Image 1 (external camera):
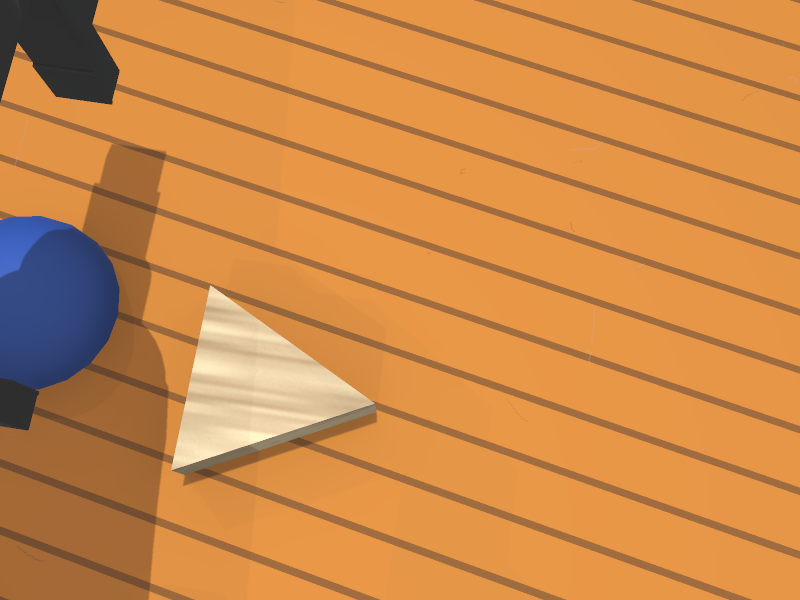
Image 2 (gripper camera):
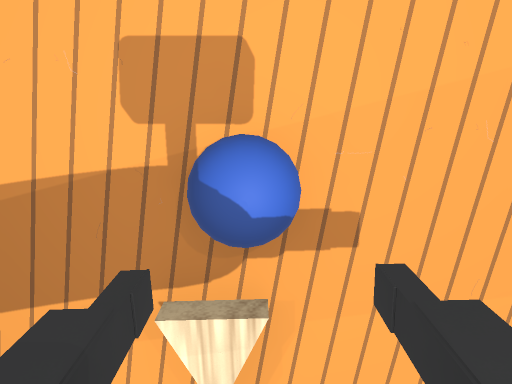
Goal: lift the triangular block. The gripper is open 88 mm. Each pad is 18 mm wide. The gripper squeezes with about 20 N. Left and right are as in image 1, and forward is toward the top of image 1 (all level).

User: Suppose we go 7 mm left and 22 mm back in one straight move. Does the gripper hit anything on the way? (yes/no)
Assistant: no
